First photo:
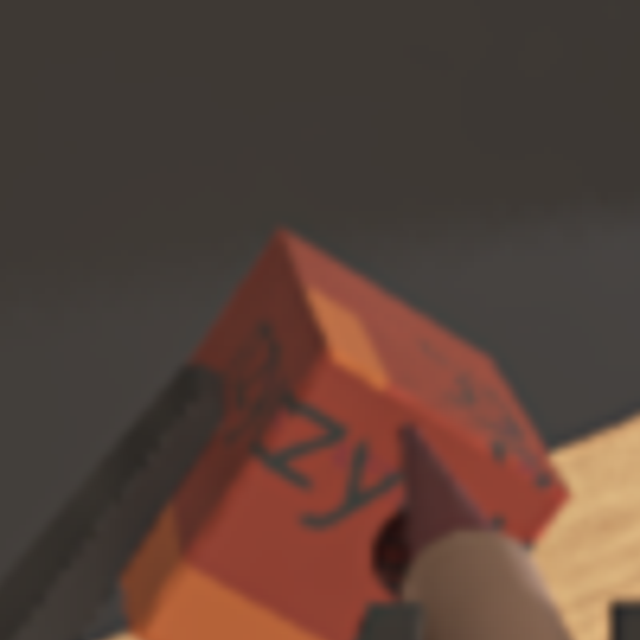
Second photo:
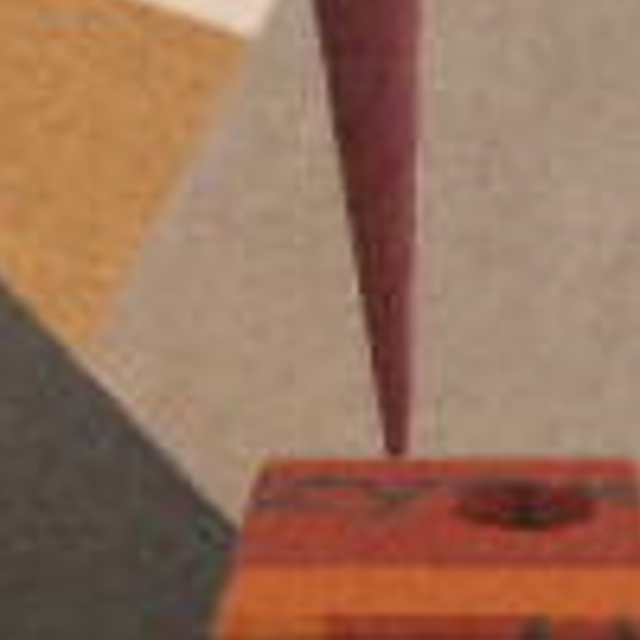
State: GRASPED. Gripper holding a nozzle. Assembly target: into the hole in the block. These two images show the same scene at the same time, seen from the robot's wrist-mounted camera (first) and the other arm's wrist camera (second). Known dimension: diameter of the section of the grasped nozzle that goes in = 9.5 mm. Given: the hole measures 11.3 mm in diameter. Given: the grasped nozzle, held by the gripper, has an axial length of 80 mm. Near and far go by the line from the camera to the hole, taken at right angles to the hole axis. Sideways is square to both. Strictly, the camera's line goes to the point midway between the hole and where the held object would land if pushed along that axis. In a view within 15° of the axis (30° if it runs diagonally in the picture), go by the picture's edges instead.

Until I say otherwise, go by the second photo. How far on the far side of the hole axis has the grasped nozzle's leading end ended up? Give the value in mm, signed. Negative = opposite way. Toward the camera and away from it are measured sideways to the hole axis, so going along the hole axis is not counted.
10.0
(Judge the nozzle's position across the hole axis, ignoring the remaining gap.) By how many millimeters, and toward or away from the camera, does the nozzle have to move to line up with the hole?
10.0 mm toward the camera.
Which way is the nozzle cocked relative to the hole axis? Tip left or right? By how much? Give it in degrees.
Right, 3.4°
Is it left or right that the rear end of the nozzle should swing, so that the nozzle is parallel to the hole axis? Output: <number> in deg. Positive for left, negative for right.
-3.4
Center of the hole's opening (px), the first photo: x=424, y=554
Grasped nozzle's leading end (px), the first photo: x=407, y=432
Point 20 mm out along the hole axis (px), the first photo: x=460, y=636
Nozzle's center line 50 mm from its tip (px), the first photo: x=482, y=622
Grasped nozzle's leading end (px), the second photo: x=398, y=453
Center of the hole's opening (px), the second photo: x=522, y=506
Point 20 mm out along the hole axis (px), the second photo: x=525, y=239
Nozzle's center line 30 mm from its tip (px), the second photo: x=371, y=67
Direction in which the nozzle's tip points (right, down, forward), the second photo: [0.06, 0.90, 0.43]
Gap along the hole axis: 1.0 mm
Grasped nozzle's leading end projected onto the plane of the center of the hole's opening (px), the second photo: x=398, y=465
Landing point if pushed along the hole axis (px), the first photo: x=405, y=428
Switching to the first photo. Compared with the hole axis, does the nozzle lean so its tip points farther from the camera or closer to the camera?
Farther
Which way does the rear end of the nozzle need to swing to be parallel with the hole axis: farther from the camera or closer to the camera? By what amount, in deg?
Farther, 3.2°
